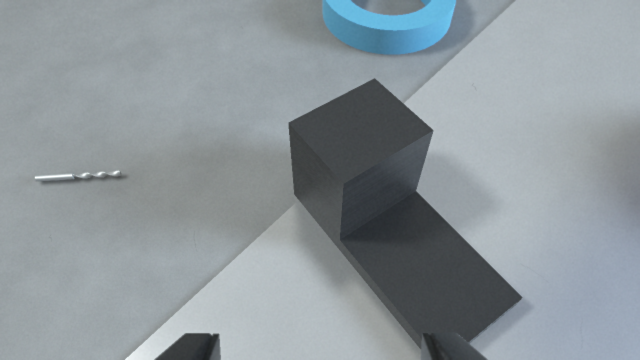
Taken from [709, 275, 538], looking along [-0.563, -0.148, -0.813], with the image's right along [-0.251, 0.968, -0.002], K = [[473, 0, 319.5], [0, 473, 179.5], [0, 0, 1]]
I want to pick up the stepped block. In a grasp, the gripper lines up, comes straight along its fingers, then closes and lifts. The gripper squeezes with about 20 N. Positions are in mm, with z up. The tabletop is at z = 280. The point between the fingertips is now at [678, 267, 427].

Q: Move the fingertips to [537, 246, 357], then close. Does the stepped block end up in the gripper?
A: No.
